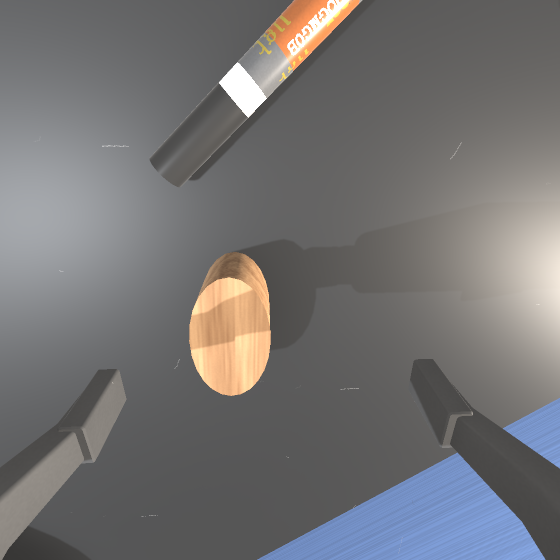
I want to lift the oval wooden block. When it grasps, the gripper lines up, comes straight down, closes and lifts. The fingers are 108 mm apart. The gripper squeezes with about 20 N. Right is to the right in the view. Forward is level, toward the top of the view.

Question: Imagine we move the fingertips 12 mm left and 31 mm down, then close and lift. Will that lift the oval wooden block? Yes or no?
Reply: Yes
